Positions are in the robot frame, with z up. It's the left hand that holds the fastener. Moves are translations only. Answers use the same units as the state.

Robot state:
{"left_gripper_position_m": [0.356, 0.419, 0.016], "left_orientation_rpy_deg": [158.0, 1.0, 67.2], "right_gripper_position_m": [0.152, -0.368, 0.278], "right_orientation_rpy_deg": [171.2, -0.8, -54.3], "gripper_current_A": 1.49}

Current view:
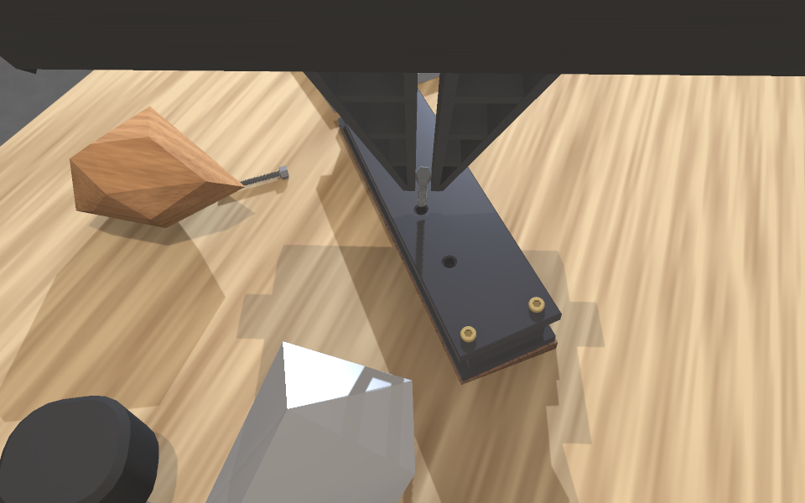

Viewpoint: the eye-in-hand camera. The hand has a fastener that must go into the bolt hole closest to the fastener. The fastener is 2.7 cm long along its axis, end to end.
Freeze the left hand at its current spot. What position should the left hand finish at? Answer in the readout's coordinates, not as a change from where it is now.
[0.356, 0.419, 0.016]
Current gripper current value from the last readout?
1.49 A
